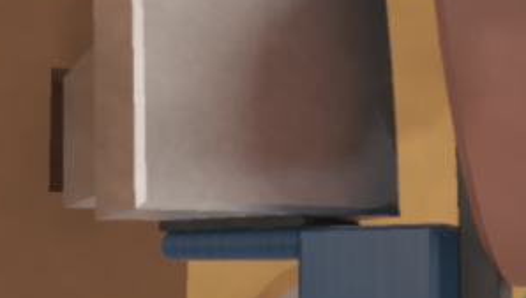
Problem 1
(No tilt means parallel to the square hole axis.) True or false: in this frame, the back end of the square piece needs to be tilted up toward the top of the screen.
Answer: False

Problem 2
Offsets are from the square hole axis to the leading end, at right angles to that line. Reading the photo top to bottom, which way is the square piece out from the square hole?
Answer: Toward the bottom

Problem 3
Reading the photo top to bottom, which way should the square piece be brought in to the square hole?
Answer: Toward the top

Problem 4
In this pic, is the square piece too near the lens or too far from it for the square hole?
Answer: Too near

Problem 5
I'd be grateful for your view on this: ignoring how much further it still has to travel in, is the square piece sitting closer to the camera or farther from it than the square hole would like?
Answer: closer

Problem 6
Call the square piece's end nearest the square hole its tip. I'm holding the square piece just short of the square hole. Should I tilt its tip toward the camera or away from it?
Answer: Toward the camera.

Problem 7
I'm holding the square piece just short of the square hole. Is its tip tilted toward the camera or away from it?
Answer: Away from the camera.
